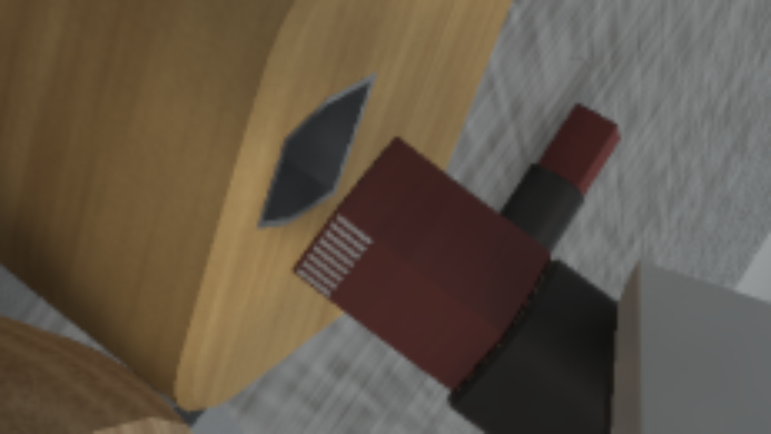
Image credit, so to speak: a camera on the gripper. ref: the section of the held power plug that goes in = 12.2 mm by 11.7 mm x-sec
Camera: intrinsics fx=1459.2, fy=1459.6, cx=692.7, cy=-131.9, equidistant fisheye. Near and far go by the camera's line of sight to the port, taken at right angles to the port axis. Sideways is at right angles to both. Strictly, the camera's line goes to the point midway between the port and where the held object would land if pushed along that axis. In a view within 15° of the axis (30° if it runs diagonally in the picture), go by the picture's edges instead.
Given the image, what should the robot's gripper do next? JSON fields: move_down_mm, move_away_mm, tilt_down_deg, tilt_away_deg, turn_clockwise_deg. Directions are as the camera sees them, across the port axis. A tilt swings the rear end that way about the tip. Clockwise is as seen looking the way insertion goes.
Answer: {"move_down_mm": -2.5, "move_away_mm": -2.2, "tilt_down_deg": -5, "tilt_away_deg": -17, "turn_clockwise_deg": -1}
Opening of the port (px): (314, 158)
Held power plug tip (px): (339, 208)
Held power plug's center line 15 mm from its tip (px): (474, 311)
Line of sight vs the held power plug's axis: 88.4 deg
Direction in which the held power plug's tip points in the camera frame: [-0.79, -0.61, -0.02]
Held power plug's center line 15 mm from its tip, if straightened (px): (479, 299)
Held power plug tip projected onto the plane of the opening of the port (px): (306, 186)
